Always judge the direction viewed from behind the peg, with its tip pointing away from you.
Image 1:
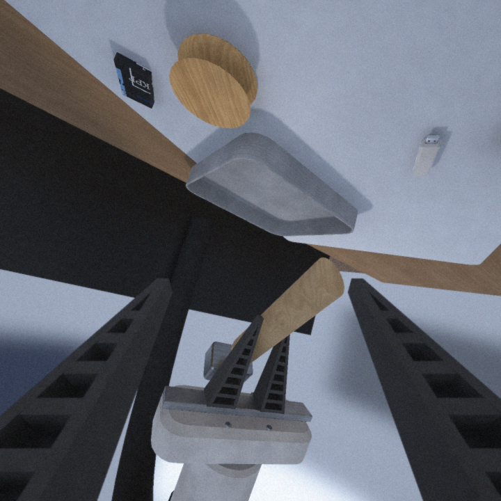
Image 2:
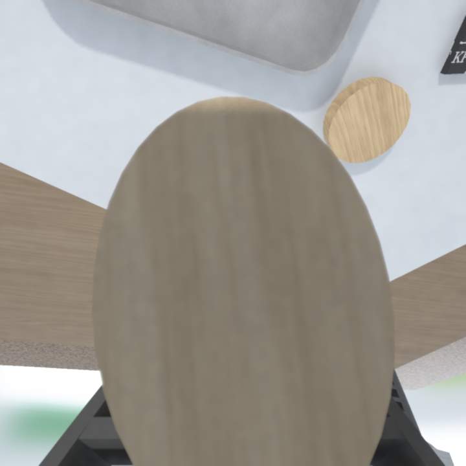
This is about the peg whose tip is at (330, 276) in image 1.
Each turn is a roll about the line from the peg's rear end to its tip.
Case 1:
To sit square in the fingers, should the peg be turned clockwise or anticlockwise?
clockwise

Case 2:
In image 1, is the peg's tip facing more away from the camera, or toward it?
toward

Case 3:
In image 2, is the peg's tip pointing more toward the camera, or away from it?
away

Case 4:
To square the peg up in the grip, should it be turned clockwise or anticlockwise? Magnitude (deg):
6° clockwise
